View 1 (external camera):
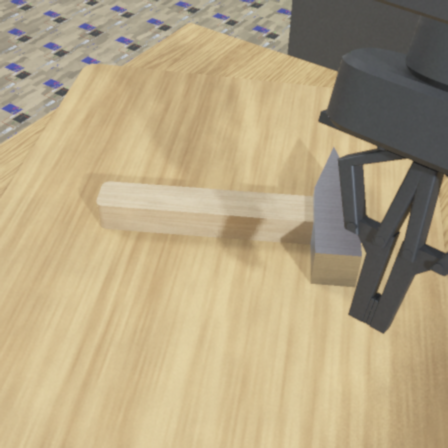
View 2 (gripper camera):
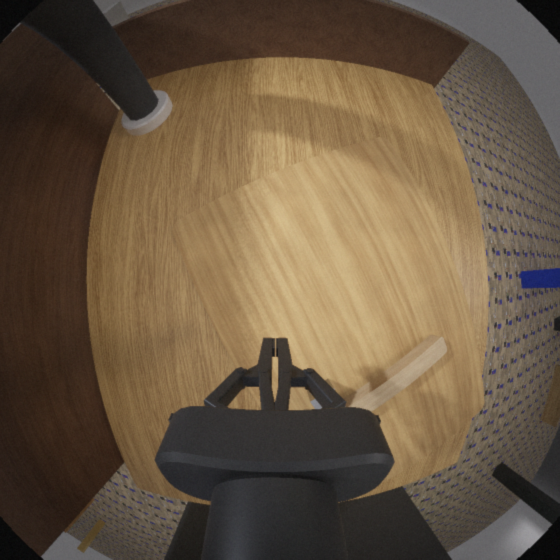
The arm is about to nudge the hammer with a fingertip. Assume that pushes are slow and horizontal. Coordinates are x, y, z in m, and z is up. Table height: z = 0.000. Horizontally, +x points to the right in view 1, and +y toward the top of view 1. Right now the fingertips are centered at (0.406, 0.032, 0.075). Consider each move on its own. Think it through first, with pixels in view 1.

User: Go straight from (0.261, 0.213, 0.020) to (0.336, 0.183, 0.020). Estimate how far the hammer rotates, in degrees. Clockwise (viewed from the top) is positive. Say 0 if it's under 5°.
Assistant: Center of mass: (323, 221)
Path: (127, 176) to (226, 203)
Looking along the push, its line passes 0.014 m right of the center of mass.
Pushing on the right turns it counterclockwise.
Answer: -15

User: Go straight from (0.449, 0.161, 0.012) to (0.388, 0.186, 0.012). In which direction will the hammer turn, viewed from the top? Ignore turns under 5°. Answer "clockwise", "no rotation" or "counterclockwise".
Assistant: Center of mass: (323, 221)
Path: (385, 233) to (296, 209)
Looking along the push, its line passes 0.008 m right of the center of mass.
Pushing on the right turns it counterclockwise.
Answer: counterclockwise

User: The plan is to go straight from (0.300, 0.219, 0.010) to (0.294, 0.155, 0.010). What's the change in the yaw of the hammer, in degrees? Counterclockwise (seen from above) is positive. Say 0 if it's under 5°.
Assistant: Center of mass: (323, 221)
Path: (179, 181) to (166, 239)
Looking along the push, its line passes 0.110 m right of the center of mass.
Pushing on the right turns it counterclockwise.
Answer: 25

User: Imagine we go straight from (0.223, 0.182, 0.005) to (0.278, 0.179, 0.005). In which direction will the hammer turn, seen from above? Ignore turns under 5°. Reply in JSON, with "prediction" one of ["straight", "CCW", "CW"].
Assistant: Center of mass: (323, 221)
Path: (73, 217) to (147, 220)
Looking along the push, its line passes 0.001 m left of the center of mass.
That leaves almost no lever to turn it.
Answer: {"prediction": "straight"}

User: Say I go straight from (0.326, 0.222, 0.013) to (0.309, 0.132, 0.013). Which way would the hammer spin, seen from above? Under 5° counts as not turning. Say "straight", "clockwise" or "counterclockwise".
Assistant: Center of mass: (323, 221)
Path: (213, 176) to (186, 259)
Looking along the push, its line passes 0.088 m right of the center of mass.
Pushing on the right turns it counterclockwise.
Answer: counterclockwise
